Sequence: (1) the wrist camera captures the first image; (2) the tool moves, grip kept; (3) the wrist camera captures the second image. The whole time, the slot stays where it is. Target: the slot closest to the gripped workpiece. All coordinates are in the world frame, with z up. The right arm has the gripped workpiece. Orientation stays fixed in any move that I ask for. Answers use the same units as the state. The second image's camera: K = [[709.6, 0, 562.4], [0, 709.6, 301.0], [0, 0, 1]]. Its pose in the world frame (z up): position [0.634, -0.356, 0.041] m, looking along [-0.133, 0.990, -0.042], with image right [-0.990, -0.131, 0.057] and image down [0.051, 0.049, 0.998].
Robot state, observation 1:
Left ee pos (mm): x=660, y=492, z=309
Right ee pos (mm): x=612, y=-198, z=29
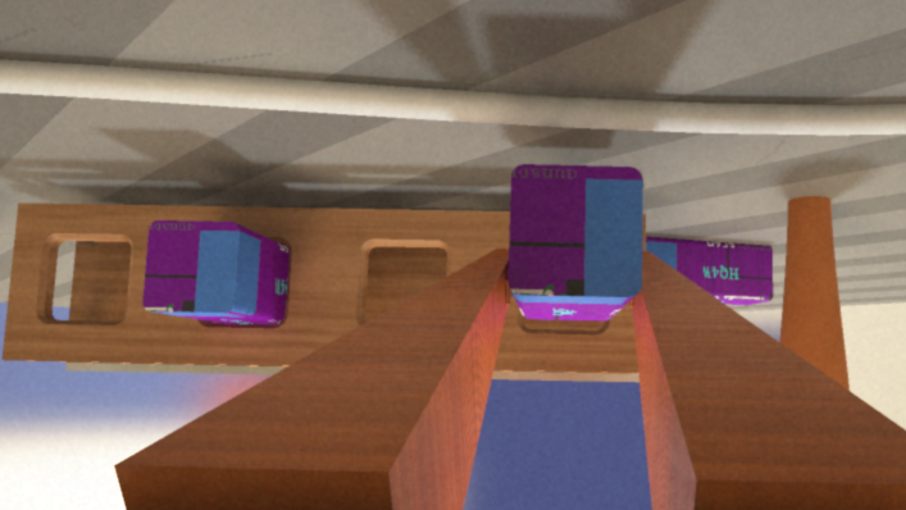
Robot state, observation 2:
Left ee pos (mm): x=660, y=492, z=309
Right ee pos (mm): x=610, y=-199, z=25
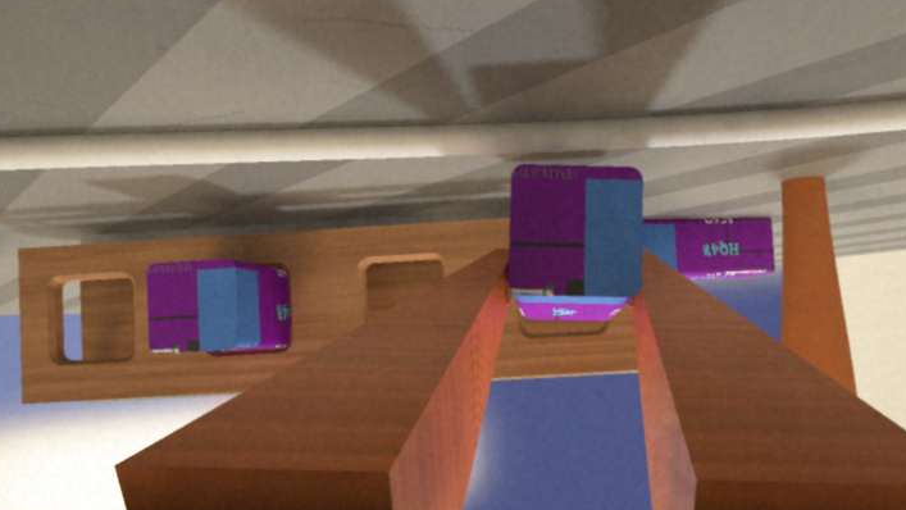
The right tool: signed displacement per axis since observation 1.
x=-2, y=-1, z=-4

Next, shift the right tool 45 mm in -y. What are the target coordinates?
x=610, y=-244, z=25
